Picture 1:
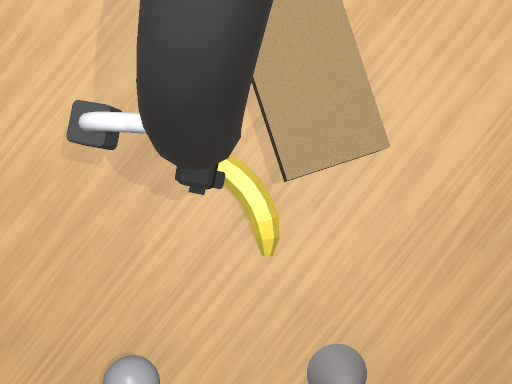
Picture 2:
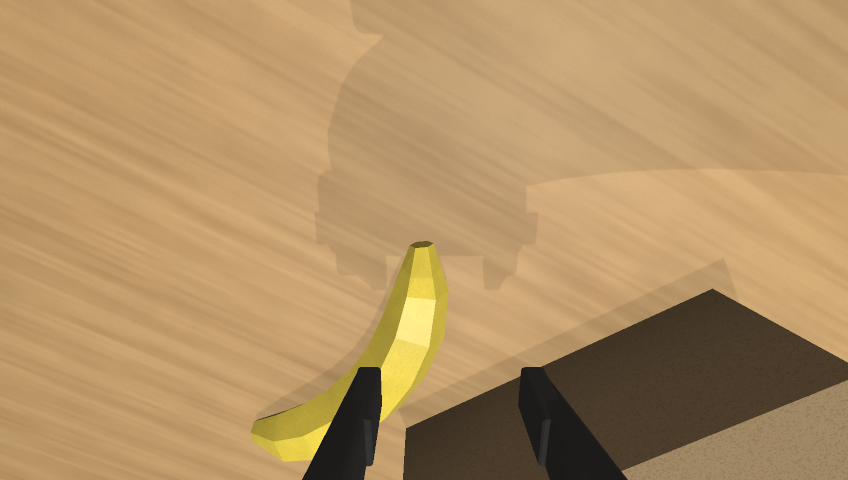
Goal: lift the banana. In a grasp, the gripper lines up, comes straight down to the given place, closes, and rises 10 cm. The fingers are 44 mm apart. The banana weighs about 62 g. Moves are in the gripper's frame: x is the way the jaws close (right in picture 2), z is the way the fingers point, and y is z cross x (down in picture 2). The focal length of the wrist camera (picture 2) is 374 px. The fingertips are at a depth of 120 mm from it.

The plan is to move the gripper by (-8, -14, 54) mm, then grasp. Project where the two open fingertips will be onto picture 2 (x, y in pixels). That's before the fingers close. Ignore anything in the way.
(376, 280) and (474, 281)

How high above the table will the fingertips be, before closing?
7 mm

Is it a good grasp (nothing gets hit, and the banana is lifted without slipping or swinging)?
Yes.
